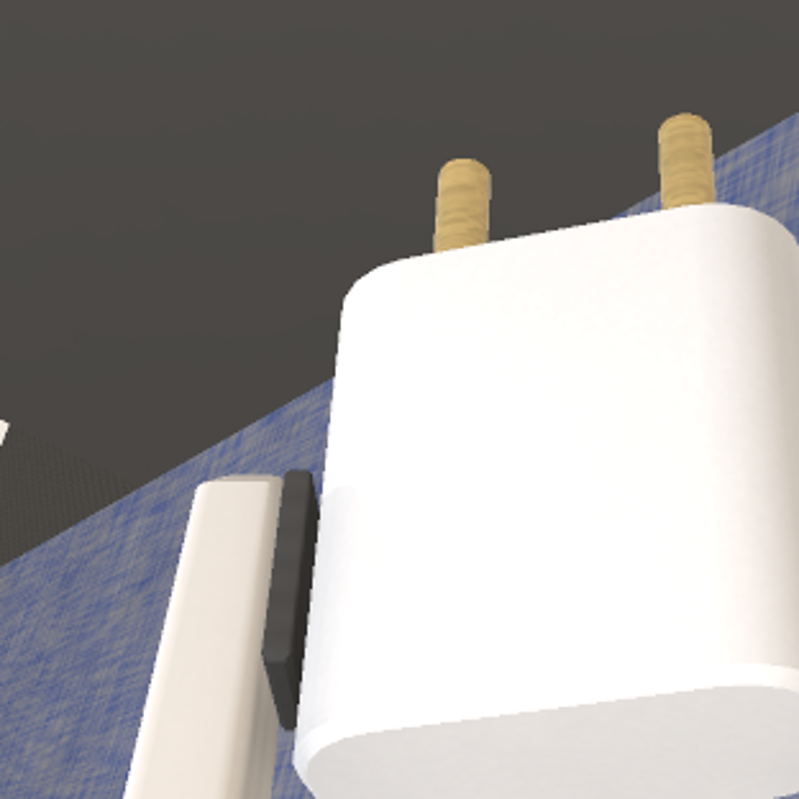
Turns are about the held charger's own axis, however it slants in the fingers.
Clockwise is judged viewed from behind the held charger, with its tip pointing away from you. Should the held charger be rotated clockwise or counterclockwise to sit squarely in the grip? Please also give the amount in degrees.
Clockwise, 15 deg
